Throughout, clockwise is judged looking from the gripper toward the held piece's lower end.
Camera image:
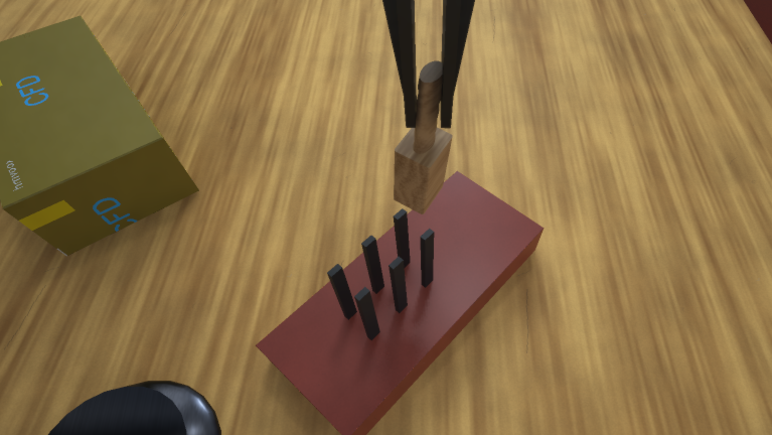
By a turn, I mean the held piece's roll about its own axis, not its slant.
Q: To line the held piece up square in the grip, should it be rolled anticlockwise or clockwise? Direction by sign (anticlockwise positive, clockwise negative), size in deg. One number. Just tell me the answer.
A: 29

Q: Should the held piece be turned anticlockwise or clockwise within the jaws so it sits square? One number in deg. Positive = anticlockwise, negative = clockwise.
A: 29
